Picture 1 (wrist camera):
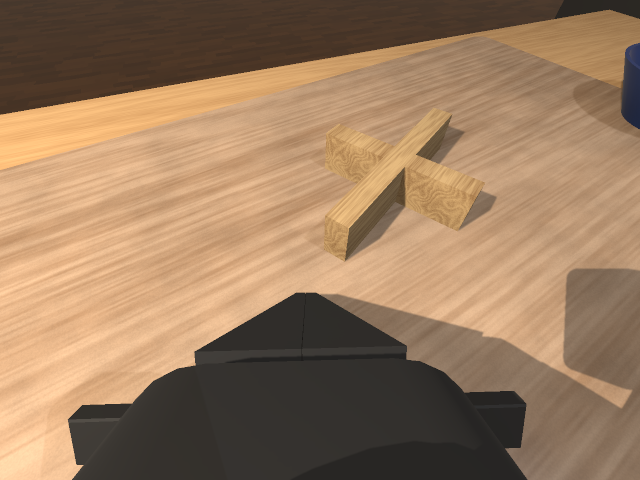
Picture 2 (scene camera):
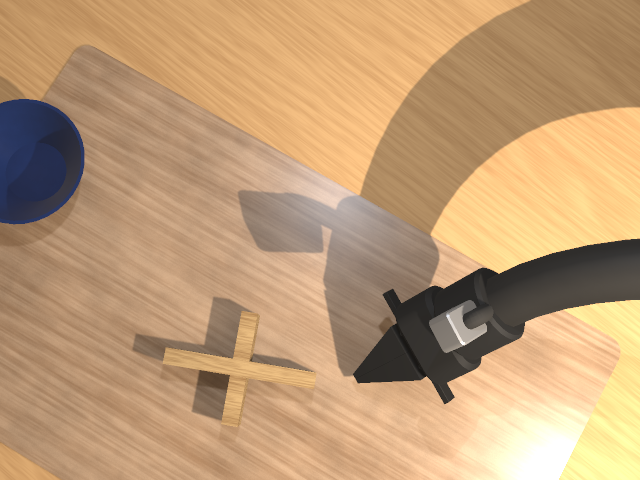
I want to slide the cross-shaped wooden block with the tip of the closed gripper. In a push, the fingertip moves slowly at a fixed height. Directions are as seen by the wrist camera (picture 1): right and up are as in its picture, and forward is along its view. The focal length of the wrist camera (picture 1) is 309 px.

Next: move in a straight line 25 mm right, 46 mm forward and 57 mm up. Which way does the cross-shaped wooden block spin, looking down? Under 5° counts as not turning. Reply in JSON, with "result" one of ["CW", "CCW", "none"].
{"result": "CW"}

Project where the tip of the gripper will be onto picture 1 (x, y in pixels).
(346, 205)
